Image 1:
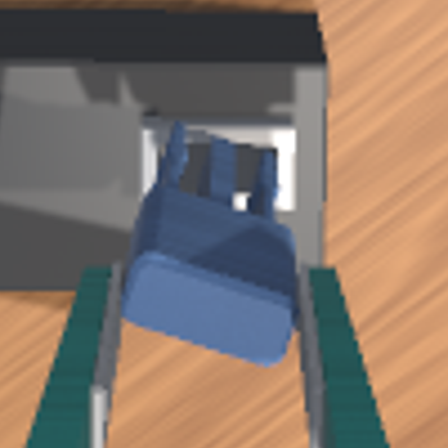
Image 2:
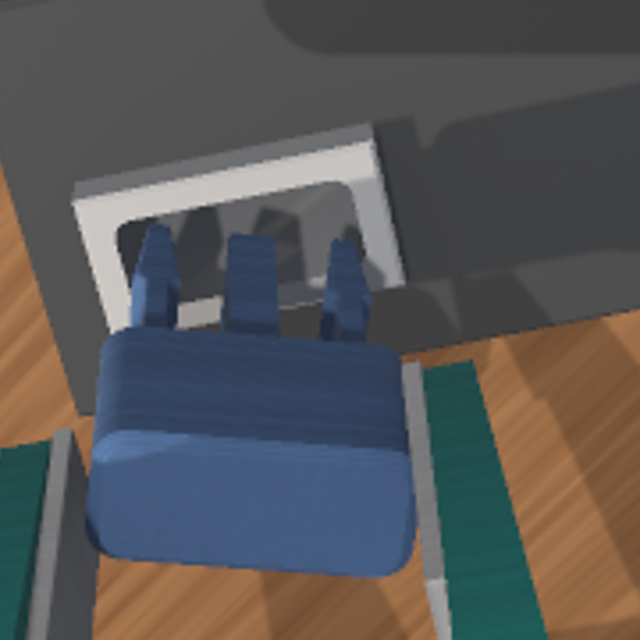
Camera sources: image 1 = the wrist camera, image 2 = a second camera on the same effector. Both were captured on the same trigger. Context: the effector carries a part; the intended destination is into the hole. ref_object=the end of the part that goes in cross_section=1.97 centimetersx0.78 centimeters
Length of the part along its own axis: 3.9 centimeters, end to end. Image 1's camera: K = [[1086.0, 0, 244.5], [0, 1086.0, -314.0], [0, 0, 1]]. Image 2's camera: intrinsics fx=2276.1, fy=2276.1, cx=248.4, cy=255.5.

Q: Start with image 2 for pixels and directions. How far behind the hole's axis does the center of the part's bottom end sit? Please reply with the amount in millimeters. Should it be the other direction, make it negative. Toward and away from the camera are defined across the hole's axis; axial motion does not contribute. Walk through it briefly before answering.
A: Image 2: tip at (247, 272), hole at (240, 245)
Image 1: tip at (217, 157), hole at (217, 169)
Let g be the gap along the axis, d the offset away from image 2's camera, and s the offset to the right in image 2
s ≈ 0.6 mm
In image 2 it looks 2.3 mm out along the axis: 0.47 g + 0.88 d = 2.3
In image 1 it looks -1.9 mm out along the axis: 0.46 g - 0.86 d - 0.2 s = -1.9
Solving: g = 0.5 mm, d = 2.3 mm
=> +2.3

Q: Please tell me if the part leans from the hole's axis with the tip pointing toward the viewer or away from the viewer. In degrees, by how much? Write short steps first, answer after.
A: If it were straight, the part would be seen about 29° from end-on
It's seen about 26° from end-on
Its back end leans 29 - 26 = 3° toward the viewer, so its tip points away from the viewer
=> 3° away

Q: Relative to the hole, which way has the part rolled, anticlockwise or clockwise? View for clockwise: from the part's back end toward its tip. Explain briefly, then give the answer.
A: Across its tip, its midline runs from (145, 264) to (349, 281)
Matched to the hole, that would run from (147, 293) to (347, 252)
So it's rolled about 18° clockwise
=> clockwise

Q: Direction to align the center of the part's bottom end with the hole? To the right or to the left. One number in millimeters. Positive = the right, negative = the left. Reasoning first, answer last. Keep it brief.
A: Tip at (247, 272), hole at (240, 245)
Gap along the axis ≈ 0.6 mm
Pushed straight in, it lands at (247, 269)
Its miss has a component of 6.8 px to the right
Scale that way ≈ 11.59 px/mm
Offset = 6.8 / 11.59 = 0.6 mm
=> -0.6

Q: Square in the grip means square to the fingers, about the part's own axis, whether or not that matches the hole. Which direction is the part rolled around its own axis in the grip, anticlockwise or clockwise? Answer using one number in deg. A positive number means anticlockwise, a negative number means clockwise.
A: -18

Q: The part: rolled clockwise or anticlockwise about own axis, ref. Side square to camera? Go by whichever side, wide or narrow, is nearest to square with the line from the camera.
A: clockwise
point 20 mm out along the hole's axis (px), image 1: (216, 236)
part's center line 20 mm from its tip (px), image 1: (213, 229)
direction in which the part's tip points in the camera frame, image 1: [0.00, -0.11, 0.99]
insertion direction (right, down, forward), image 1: [-0.02, -0.06, 1.00]
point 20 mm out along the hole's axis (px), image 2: (240, 366)
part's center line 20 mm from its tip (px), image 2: (250, 384)
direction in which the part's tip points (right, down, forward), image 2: [-0.01, -0.43, 0.90]
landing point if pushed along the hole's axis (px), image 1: (217, 156)

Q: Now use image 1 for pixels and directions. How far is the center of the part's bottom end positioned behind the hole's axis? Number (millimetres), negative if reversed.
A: -2.4

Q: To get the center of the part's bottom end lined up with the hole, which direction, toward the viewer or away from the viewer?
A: away
